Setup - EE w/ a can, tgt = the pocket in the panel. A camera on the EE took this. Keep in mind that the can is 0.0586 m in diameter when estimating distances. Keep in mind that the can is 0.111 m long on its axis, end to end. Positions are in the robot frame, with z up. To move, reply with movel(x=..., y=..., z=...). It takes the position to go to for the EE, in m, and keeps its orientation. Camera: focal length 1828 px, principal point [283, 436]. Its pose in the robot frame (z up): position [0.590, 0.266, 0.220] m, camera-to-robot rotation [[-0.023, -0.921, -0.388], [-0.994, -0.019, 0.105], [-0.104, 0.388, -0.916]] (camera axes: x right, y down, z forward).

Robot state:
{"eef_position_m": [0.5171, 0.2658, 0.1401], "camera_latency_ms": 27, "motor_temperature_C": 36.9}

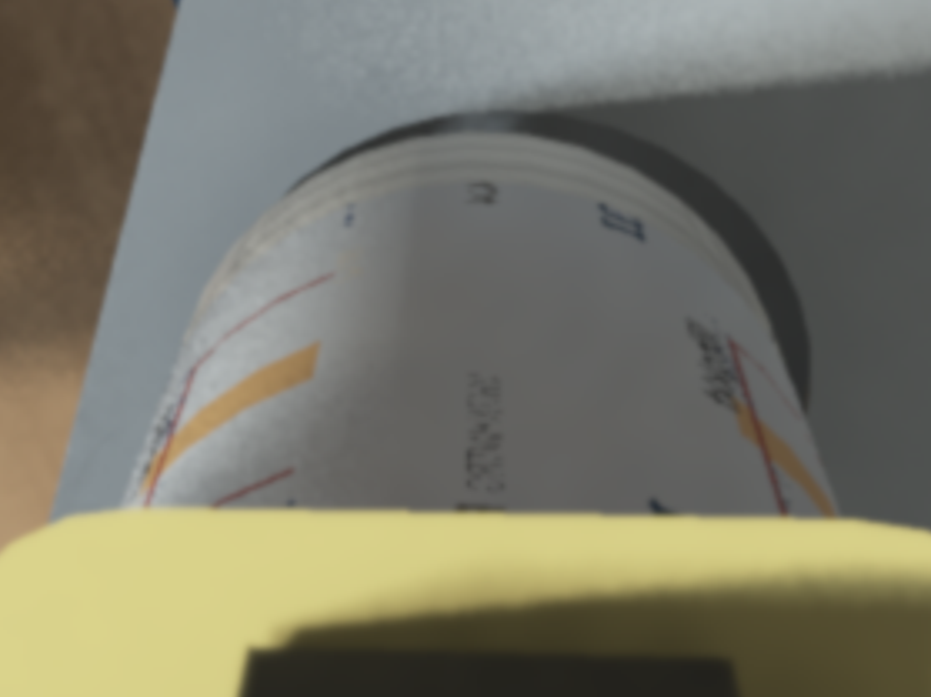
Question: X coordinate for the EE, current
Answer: 0.5171 m

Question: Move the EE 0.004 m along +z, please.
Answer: movel(x=0.5171, y=0.2658, z=0.1441)

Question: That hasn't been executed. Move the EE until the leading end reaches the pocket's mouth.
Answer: movel(x=0.5180, y=0.2628, z=0.1342)
